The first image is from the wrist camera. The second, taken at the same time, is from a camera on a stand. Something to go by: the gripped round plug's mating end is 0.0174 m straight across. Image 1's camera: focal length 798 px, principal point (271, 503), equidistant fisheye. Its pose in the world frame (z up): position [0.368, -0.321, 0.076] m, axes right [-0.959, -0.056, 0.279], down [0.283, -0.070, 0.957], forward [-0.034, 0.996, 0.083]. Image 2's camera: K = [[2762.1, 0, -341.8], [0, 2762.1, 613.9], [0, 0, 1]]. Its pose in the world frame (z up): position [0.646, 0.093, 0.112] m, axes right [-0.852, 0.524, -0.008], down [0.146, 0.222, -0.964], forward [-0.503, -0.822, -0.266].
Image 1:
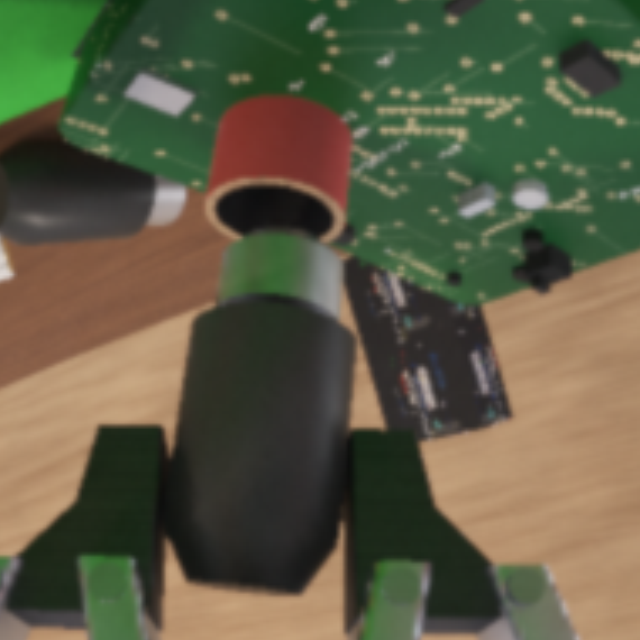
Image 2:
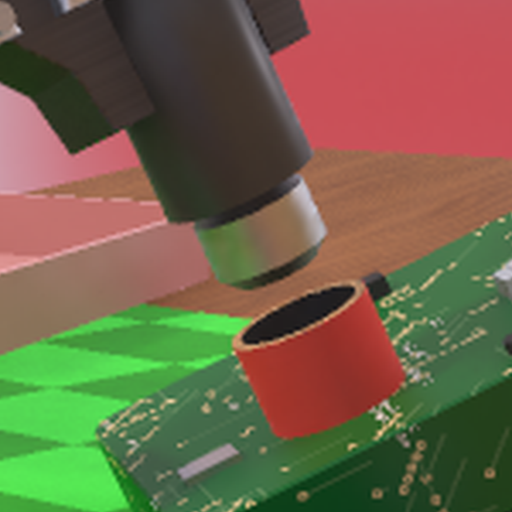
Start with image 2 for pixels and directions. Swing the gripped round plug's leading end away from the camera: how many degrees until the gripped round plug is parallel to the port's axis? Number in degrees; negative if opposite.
0

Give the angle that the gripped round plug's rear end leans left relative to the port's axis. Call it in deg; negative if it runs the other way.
0

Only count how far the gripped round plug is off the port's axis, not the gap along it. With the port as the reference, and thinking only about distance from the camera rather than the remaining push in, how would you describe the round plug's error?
Further from the camera than the target
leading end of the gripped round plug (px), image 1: (285, 248)
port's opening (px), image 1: (274, 215)
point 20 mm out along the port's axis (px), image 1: (258, 337)
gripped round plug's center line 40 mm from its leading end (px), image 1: (251, 523)
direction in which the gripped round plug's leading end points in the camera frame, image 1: [0.11, -0.98, 0.17]
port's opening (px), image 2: (297, 315)
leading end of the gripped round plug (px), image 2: (278, 270)
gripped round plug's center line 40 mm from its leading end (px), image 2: (166, 28)
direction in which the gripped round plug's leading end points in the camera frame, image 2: [0.46, 0.85, 0.24]
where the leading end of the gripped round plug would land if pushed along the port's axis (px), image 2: (296, 309)
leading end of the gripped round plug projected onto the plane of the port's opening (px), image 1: (290, 209)
